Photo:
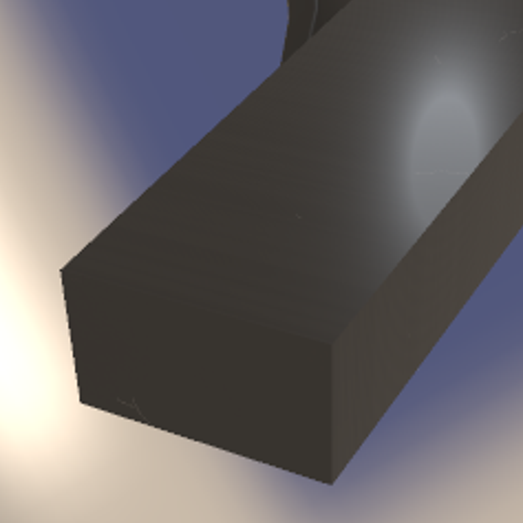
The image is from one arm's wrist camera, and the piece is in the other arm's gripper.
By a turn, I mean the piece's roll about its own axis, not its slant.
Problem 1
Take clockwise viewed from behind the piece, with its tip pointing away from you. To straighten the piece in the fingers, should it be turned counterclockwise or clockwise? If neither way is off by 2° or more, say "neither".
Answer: Clockwise
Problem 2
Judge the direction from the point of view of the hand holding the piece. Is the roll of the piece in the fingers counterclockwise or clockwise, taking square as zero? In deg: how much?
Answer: Counterclockwise, 24°
